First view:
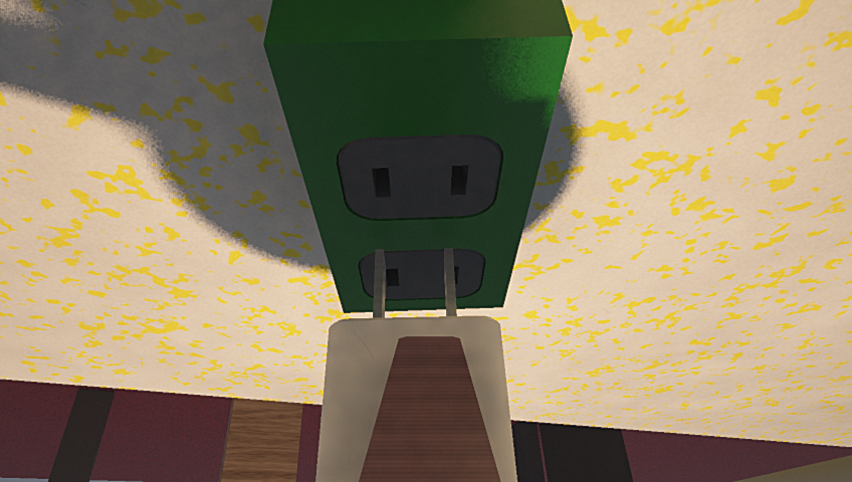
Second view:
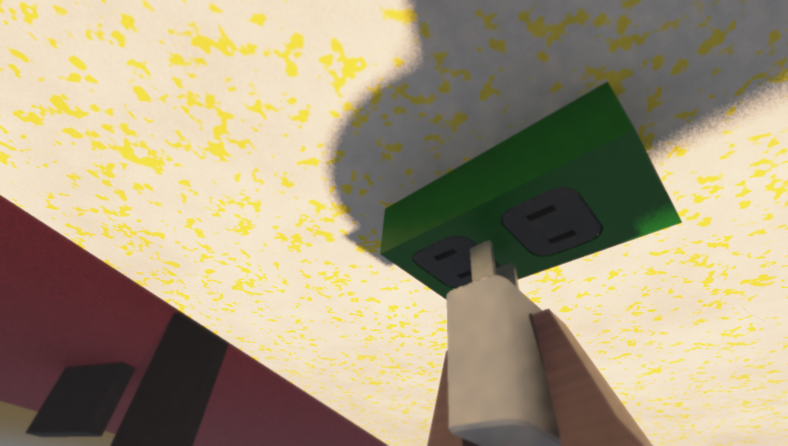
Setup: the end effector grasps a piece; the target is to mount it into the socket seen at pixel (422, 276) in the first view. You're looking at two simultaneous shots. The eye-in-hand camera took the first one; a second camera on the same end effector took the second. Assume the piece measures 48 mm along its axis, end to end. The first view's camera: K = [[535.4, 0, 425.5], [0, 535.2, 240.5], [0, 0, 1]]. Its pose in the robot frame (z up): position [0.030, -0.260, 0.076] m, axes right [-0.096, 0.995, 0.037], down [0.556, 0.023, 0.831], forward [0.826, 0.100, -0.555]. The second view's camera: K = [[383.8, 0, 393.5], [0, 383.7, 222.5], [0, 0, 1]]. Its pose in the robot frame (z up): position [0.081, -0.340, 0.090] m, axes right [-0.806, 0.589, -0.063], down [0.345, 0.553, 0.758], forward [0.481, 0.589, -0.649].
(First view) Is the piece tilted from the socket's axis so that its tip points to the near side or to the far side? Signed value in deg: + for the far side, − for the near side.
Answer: 0
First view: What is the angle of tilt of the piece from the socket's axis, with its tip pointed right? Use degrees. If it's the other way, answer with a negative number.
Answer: 1
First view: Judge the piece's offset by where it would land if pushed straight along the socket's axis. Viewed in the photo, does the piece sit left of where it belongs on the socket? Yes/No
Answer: Yes
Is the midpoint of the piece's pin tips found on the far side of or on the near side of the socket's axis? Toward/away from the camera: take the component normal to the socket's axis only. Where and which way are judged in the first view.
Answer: Near side
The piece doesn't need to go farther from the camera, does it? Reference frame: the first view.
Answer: Yes, it does.
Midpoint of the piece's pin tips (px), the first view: [414, 256]
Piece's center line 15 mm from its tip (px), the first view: [415, 329]
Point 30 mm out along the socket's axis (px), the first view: [427, 420]
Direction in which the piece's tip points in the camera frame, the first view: [-0.02, -0.83, 0.56]
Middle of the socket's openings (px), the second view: [457, 264]
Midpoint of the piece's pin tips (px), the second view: [492, 255]
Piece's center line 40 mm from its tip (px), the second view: [510, 400]
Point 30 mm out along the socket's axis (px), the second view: [462, 357]
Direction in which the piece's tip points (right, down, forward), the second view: [0.07, -0.75, 0.66]
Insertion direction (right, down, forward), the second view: [0.06, -0.76, 0.65]
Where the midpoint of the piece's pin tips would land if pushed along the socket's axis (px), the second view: [491, 246]
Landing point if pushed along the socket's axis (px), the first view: [414, 242]
